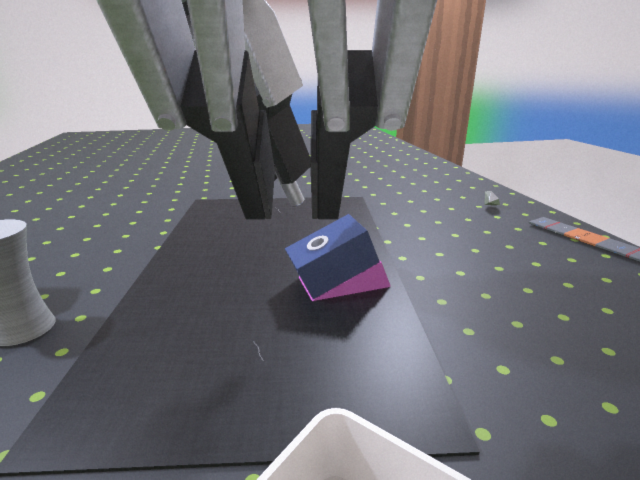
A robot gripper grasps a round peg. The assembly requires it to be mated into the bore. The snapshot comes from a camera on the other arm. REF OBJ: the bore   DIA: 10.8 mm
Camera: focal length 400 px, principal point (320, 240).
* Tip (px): (297, 202)
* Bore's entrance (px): (317, 242)
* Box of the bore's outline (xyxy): [310, 238, 324, 247]
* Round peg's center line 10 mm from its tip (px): (291, 190)
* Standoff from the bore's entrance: 38.8 mm
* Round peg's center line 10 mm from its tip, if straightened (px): (291, 190)
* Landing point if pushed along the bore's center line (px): (319, 247)

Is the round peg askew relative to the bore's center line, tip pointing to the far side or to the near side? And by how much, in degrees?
0°

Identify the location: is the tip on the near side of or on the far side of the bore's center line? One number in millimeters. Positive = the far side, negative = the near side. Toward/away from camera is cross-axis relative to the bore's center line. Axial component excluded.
-7.0

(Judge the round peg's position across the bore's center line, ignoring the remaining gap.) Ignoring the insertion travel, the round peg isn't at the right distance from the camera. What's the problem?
It's too close to the camera.
